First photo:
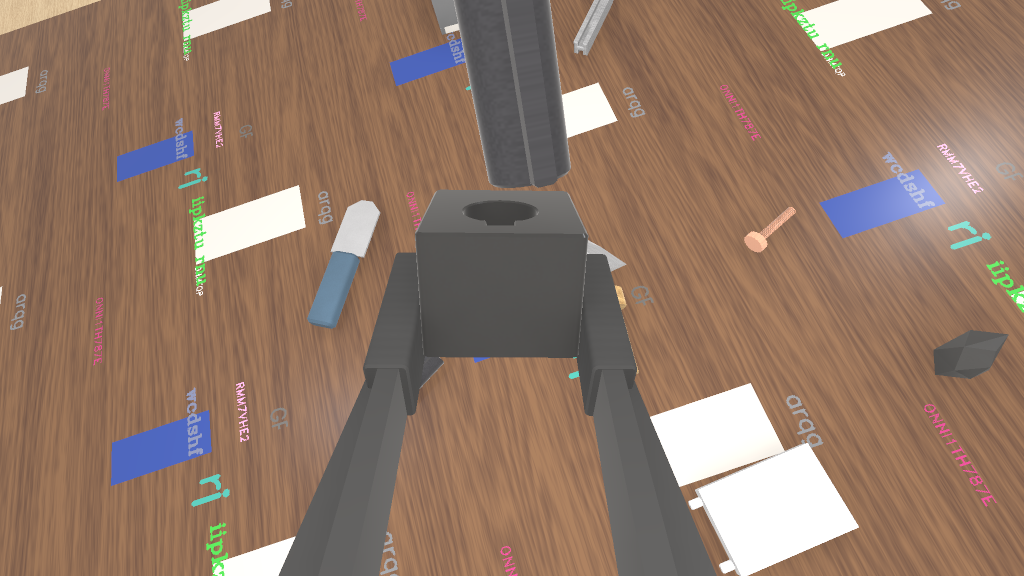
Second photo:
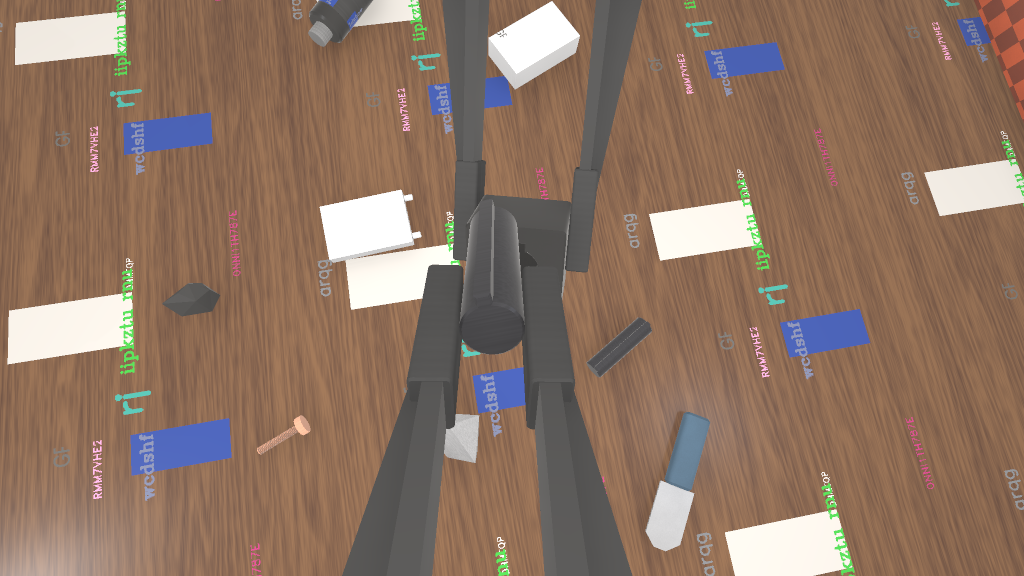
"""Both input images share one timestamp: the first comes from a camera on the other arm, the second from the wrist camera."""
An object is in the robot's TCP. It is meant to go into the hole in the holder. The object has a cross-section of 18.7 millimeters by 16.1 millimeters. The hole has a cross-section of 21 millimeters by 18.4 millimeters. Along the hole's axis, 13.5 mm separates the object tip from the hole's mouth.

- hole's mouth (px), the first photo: (500, 210)
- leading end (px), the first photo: (530, 177)
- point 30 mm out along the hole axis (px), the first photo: (501, 80)
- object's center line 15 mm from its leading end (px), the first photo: (517, 96)
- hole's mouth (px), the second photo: (515, 270)
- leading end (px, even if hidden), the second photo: (493, 227)
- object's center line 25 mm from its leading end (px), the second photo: (493, 263)
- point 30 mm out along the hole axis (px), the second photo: (500, 312)
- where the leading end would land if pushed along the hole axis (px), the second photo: (500, 212)
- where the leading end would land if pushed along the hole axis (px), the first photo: (528, 242)
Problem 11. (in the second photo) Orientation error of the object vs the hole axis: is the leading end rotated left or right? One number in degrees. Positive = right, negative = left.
-11
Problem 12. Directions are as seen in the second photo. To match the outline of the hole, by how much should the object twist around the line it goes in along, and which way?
Clockwise, 13°.
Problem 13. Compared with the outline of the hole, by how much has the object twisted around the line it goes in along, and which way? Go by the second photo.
Anticlockwise, 13°.
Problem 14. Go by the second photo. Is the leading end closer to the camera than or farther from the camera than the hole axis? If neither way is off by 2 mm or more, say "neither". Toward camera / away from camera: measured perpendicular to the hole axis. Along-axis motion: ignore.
closer
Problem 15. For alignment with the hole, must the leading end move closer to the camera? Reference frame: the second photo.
no
